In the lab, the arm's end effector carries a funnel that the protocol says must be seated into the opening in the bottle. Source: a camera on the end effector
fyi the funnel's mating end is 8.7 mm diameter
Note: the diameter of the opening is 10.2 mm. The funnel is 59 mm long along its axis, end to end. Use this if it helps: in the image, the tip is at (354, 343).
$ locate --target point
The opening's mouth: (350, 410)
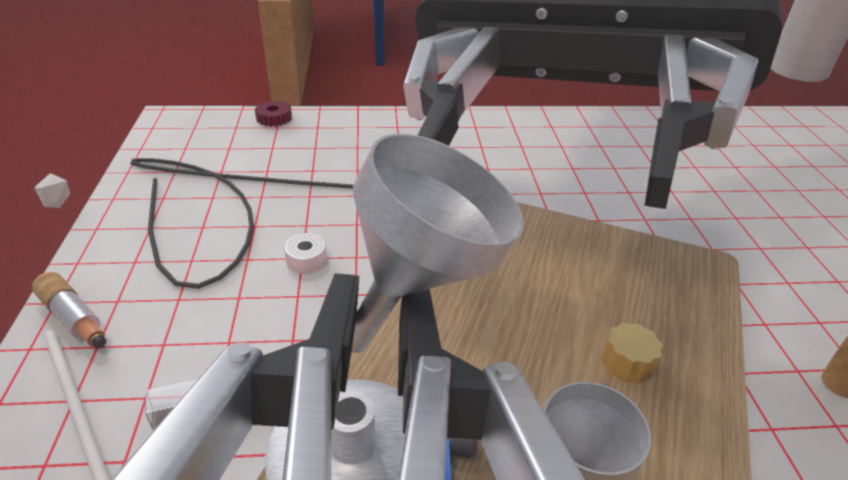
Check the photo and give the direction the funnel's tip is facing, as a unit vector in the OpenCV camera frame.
[-0.44, 0.72, 0.54]
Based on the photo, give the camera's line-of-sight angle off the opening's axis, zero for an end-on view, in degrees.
35
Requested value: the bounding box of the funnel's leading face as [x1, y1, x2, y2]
[343, 333, 365, 353]
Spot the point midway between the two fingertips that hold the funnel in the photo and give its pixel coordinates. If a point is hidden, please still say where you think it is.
(379, 297)
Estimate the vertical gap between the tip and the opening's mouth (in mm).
28.1
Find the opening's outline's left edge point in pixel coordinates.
(333, 412)
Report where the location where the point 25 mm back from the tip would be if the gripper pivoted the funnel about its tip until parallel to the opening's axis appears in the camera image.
(351, 279)
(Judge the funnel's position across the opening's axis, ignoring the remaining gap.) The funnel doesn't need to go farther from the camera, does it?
No, it doesn't.
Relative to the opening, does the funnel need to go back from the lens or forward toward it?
Forward toward the lens, 2.9 mm.
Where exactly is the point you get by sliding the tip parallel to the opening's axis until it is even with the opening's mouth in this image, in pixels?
(357, 402)
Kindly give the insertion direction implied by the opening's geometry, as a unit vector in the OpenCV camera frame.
[-0.04, 0.77, 0.63]
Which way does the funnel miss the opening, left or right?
right
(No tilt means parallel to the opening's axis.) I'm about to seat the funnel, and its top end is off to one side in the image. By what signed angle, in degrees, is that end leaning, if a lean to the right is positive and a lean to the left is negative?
24°
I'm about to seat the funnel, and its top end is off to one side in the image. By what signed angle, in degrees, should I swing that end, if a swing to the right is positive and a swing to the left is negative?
-24°
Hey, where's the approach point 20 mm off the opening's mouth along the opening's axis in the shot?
(347, 369)
